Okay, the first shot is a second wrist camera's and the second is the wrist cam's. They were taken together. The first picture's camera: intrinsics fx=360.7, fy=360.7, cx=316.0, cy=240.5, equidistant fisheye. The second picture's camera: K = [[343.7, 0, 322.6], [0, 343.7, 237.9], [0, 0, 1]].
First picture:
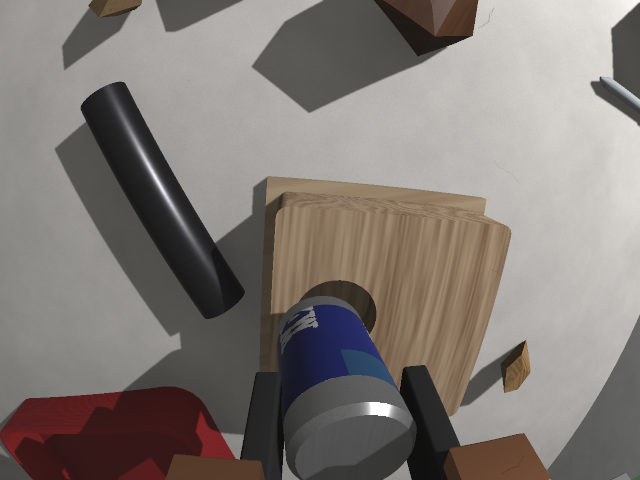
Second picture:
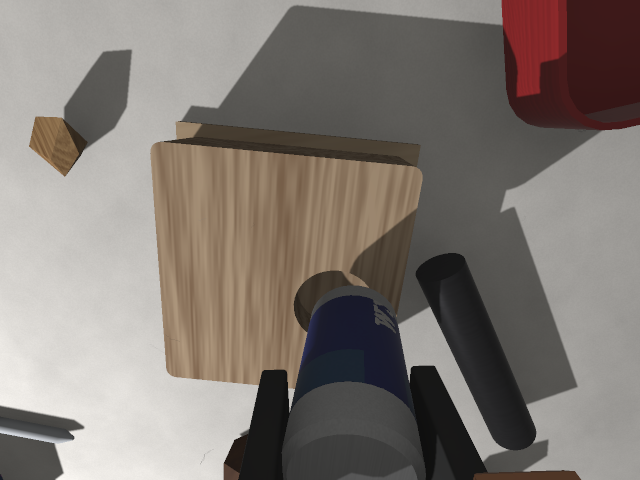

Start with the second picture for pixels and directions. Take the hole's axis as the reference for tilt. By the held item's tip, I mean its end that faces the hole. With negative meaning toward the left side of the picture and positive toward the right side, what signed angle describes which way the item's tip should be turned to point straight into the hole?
-3°
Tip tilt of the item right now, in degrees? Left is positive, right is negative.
-3°
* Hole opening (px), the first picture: [335, 318]
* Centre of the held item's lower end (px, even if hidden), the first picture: [319, 332]
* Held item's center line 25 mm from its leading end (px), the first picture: [330, 371]
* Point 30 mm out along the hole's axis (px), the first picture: [347, 362]
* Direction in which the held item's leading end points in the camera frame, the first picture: [-0.13, -0.26, 0.96]
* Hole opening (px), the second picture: [334, 307]
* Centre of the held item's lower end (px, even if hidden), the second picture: [353, 320]
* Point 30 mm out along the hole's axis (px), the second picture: [333, 355]
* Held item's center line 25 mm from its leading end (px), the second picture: [352, 366]
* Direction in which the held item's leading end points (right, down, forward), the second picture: [0.09, -0.35, 0.93]
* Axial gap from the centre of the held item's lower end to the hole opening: 10 mm
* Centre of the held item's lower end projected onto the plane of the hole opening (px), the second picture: [352, 307]
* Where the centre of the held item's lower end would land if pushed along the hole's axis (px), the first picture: [317, 320]
